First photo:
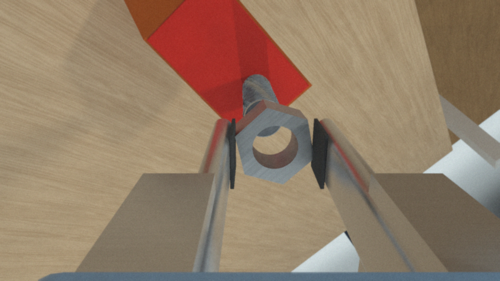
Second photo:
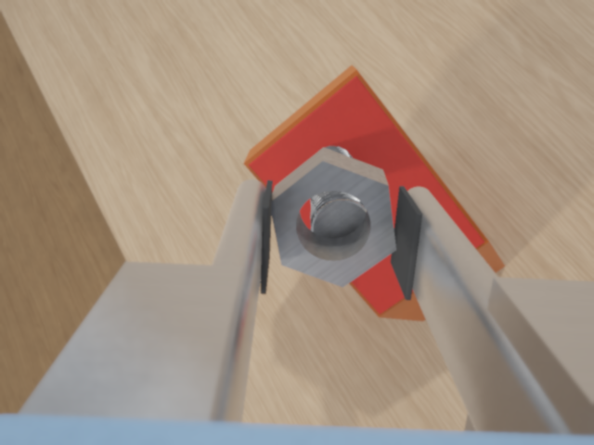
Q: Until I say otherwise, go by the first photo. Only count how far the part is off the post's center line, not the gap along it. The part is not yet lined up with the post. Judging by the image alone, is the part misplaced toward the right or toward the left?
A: Toward the right
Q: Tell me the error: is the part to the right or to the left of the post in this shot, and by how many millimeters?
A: To the right, 1.6 millimeters
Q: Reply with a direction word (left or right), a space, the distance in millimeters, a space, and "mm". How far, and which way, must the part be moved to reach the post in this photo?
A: left 1.6 mm
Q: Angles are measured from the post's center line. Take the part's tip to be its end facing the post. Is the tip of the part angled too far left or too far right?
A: Too far left
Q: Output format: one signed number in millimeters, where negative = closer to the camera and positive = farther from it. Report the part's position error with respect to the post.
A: 8.5
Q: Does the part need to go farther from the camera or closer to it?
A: Closer to the camera, by 8.5 mm.
